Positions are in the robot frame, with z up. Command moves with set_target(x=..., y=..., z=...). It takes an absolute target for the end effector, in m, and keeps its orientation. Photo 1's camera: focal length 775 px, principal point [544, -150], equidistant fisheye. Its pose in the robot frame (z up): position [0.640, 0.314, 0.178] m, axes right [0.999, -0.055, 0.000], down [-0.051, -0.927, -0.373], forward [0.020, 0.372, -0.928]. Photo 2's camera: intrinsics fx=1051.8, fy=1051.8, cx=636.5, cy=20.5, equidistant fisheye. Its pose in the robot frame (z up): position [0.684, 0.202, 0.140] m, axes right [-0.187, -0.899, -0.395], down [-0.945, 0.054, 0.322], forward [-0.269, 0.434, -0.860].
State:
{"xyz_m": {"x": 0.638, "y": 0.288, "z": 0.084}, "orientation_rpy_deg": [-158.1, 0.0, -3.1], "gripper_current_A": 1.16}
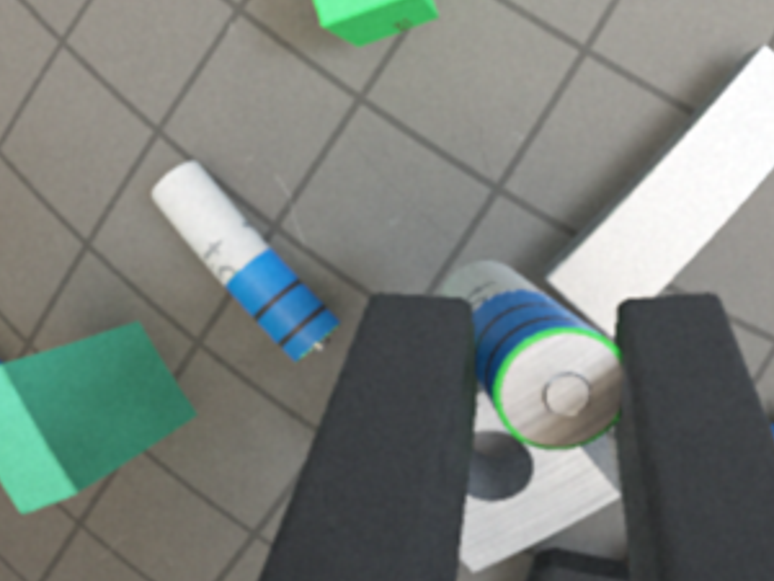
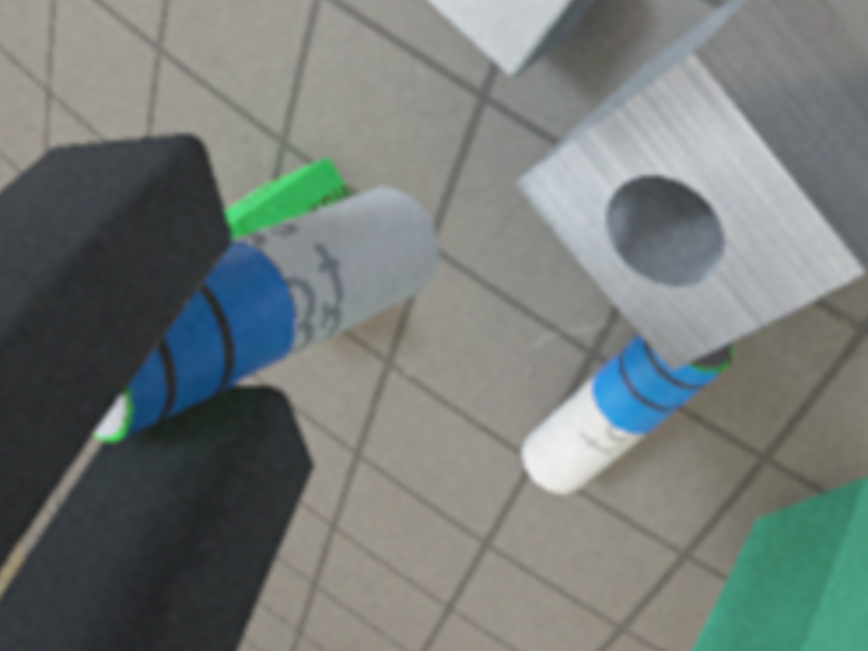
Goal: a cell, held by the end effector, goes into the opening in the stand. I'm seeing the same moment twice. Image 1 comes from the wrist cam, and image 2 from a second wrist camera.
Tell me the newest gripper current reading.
1.16 A
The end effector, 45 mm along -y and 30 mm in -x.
set_target(x=0.608, y=0.243, z=0.084)
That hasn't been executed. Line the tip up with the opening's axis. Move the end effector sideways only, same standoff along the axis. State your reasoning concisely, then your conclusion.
Now at {"x": 0.638, "y": 0.288, "z": 0.084}
Move by {"x": -0.002, "y": -0.034, "z": 0.000}
x: 0.638 - 0.002 = 0.636
y: 0.288 - 0.034 = 0.254
z: 0.084 + 0.000 = 0.084
Answer: set_target(x=0.636, y=0.254, z=0.084)
